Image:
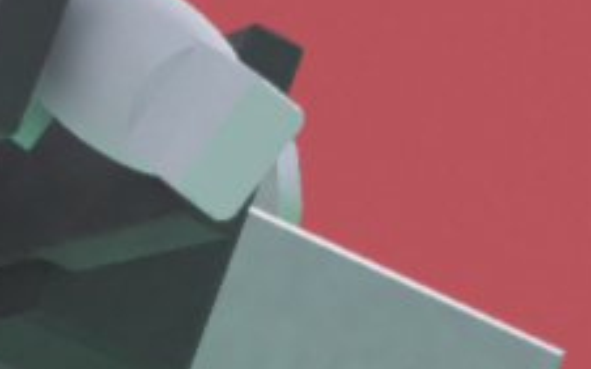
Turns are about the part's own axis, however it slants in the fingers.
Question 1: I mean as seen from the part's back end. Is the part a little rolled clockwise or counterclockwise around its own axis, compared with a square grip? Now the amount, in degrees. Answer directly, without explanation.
counterclockwise, 12.6°
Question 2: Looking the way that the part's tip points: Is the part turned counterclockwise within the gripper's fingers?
yes
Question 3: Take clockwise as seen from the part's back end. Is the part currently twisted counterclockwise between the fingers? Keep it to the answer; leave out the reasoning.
yes
